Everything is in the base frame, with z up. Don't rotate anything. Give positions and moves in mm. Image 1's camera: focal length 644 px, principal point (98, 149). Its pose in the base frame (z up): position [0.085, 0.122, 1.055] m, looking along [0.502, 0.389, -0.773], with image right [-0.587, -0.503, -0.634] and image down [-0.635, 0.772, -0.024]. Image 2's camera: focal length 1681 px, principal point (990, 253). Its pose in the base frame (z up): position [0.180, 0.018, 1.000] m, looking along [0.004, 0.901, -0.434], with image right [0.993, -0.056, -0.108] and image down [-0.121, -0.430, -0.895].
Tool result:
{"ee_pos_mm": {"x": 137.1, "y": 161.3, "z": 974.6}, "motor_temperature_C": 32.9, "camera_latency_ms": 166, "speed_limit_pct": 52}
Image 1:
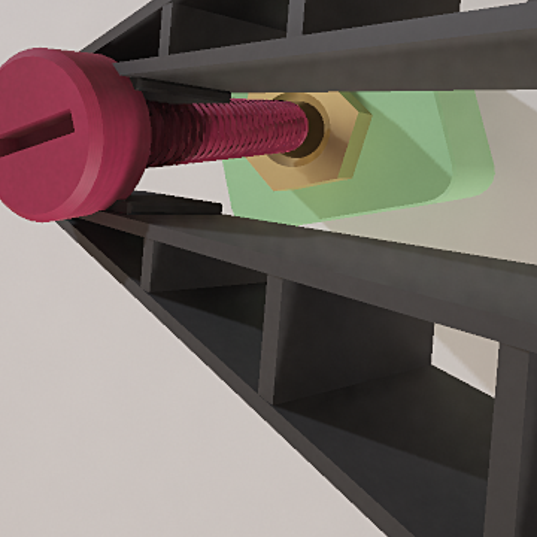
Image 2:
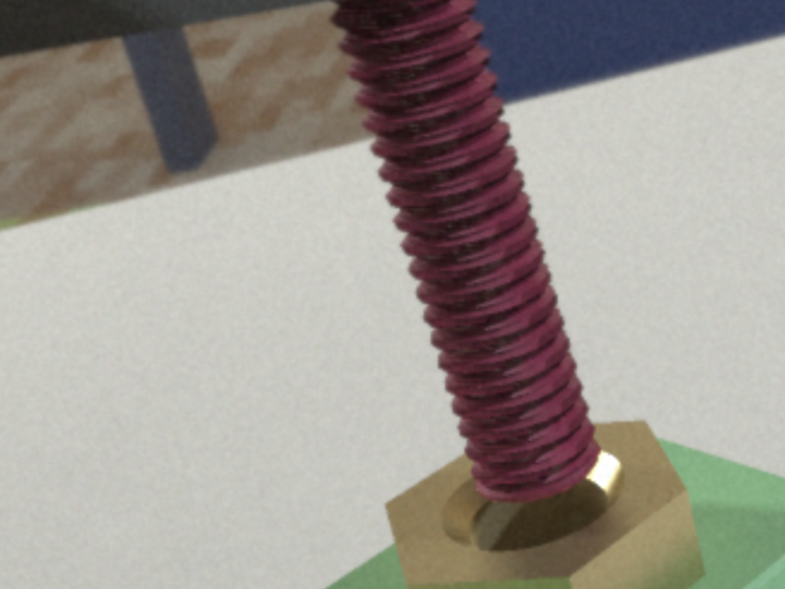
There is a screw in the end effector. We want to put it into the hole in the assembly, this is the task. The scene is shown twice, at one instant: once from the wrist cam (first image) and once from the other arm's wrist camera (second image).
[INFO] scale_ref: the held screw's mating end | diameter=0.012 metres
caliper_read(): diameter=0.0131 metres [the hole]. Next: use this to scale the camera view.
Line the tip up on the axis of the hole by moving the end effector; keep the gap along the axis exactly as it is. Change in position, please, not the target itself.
{"x": -1.1, "y": -0.2, "z": 0.0}
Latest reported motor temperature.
32.9 C
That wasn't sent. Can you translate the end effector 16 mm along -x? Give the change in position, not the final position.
{"x": -16.0, "y": 0.0, "z": 0.0}
